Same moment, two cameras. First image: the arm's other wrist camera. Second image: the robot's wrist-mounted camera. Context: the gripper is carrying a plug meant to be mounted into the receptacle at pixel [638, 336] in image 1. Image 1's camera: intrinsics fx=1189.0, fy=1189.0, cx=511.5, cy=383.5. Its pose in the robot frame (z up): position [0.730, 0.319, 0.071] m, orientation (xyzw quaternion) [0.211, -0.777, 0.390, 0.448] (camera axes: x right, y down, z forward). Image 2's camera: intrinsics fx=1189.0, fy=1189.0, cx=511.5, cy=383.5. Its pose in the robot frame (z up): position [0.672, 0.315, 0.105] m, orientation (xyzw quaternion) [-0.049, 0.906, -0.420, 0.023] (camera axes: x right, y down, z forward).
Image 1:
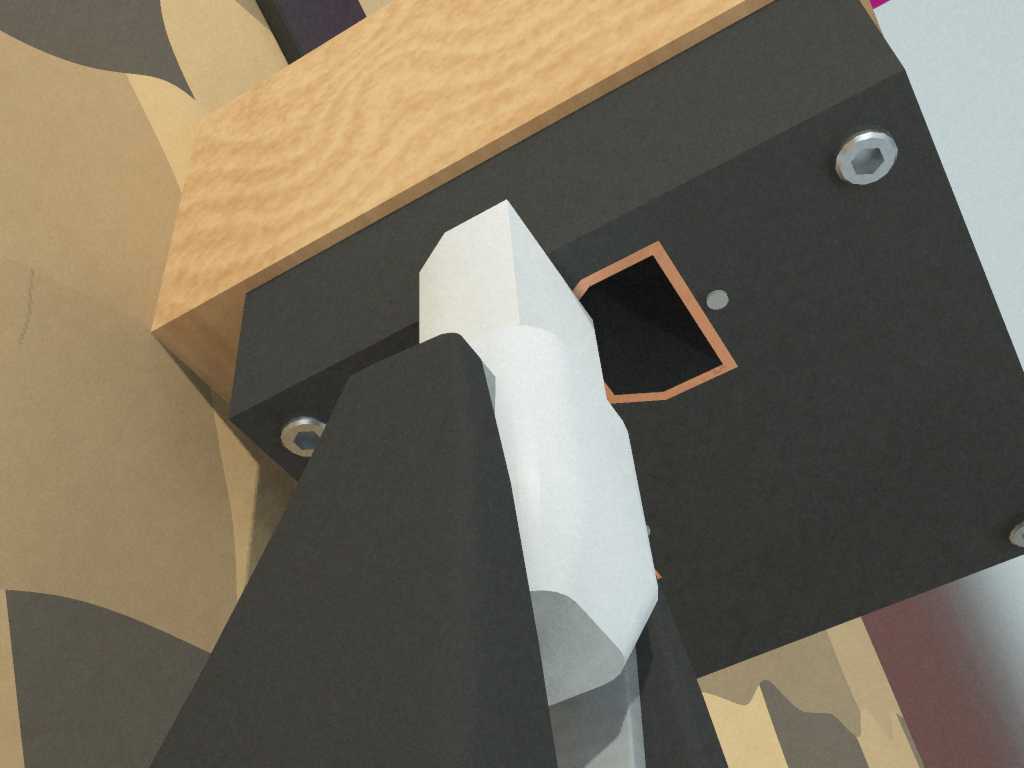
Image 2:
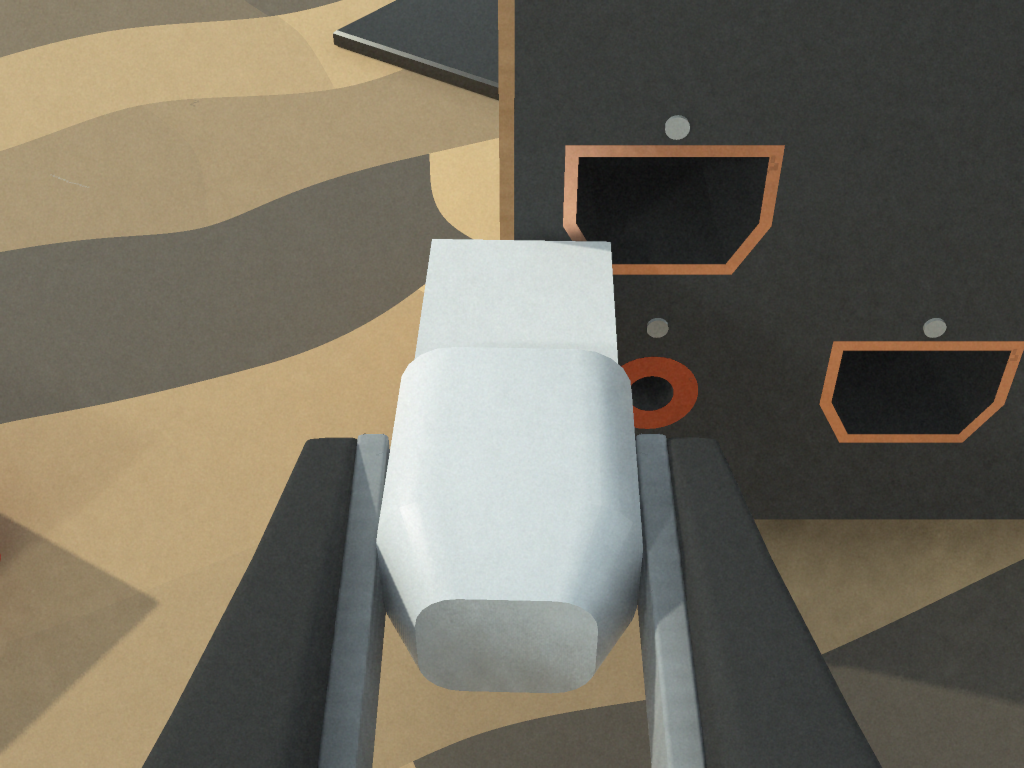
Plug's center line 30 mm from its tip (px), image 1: (523, 540)
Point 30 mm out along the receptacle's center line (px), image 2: (713, 453)
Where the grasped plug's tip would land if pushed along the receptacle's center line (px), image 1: (500, 284)
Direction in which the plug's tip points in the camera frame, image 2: [0.03, -0.65, 0.76]
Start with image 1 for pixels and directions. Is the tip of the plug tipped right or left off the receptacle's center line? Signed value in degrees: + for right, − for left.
0.7
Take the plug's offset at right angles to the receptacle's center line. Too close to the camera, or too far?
Too close.
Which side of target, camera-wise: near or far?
Near.
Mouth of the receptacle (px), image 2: (668, 212)
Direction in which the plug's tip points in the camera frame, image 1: [-0.06, -0.66, 0.75]
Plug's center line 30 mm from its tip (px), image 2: (510, 536)
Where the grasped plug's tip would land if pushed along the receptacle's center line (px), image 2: (520, 284)
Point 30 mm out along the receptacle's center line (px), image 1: (699, 591)
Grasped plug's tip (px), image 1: (501, 286)
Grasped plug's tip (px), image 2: (520, 287)
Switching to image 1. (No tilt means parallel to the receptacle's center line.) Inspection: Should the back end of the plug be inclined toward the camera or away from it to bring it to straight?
The back end should be inclined 1.5° away from the camera.
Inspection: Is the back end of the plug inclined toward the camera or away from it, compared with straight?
The back end is inclined 1.5° toward the camera.
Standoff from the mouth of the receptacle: 0.4 mm
